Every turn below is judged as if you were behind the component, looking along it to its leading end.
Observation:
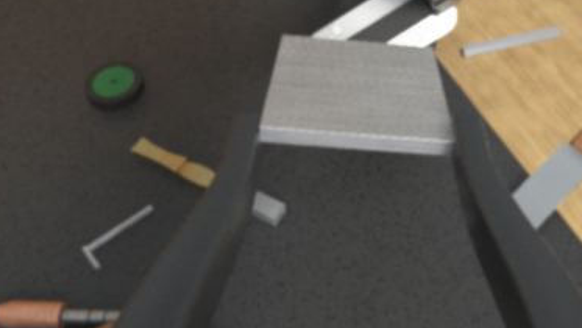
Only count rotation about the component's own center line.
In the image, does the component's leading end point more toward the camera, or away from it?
away
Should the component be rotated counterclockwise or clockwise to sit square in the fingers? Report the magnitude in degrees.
5 degrees counterclockwise
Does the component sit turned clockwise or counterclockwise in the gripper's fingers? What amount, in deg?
5 degrees clockwise
